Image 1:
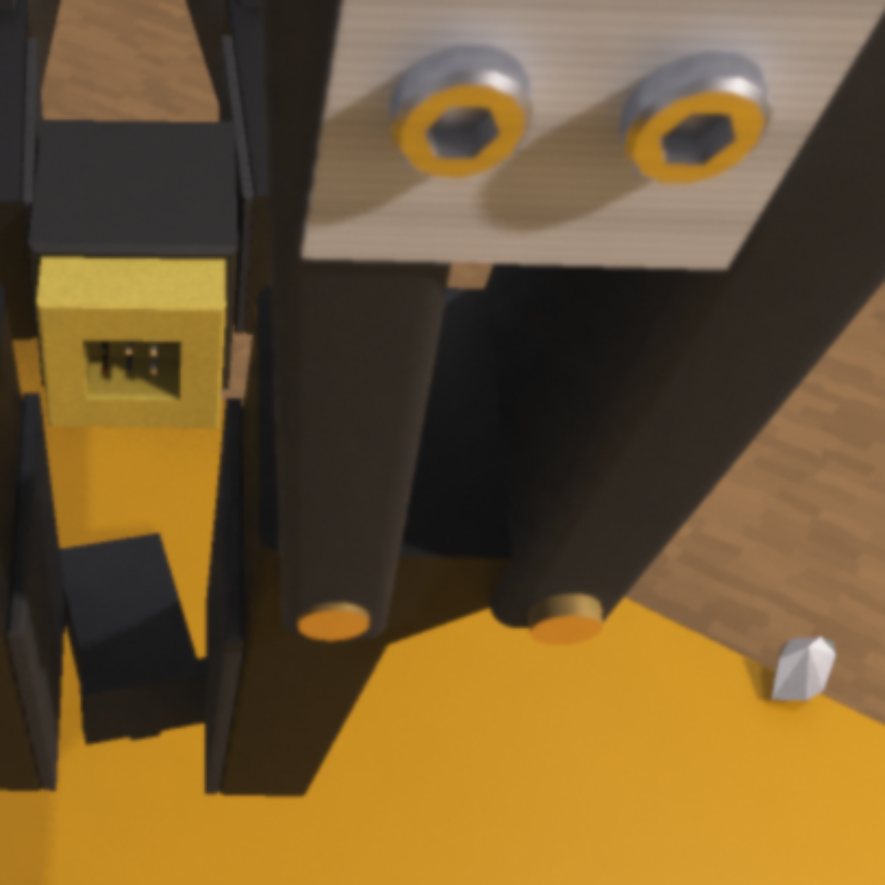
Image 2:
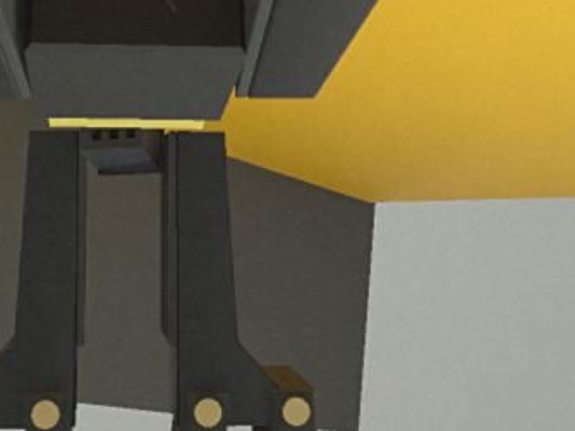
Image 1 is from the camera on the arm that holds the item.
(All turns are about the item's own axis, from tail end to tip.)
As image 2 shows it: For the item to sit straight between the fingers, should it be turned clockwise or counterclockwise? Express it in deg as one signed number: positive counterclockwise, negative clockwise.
0
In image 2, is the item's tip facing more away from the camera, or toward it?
Toward
